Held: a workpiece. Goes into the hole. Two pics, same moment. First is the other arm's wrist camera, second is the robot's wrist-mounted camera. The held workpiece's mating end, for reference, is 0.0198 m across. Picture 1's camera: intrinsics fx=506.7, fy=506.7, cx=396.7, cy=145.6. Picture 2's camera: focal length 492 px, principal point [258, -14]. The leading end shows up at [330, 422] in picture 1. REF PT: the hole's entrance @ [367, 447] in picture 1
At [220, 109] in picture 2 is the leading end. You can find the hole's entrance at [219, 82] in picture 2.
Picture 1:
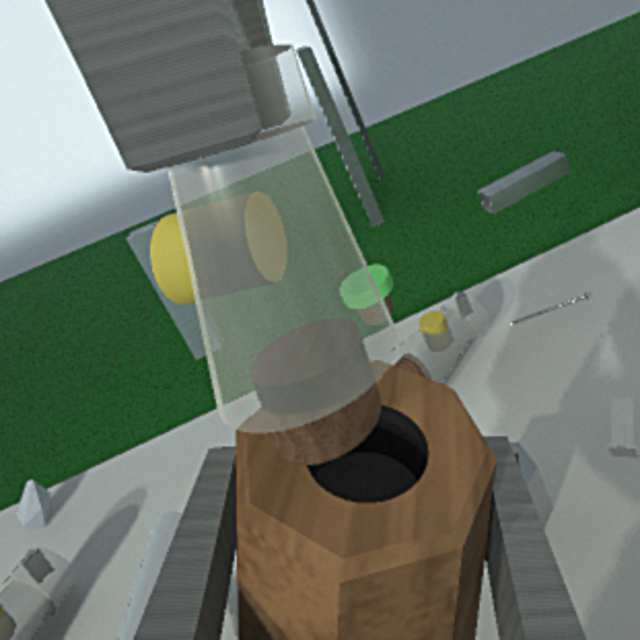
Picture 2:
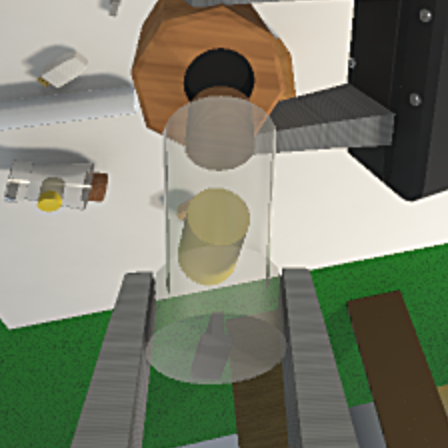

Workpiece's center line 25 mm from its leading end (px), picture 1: [288, 296]
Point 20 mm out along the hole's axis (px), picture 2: [226, 109]
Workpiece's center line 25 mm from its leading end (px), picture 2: [219, 176]
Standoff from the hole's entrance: 5.2 mm
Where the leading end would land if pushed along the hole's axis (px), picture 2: [219, 102]
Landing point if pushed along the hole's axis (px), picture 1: [329, 447]

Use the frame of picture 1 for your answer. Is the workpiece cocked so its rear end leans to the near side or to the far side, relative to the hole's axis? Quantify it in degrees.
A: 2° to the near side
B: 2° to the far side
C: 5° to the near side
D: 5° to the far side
D

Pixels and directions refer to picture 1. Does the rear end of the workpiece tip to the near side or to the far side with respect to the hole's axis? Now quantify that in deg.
5° to the far side

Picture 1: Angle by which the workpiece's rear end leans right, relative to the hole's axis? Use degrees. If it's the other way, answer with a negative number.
-19

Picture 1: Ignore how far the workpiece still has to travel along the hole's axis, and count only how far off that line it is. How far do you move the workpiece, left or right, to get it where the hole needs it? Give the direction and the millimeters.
6.9 mm right

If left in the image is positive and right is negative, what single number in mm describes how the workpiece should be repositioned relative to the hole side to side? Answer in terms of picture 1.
-6.9 mm
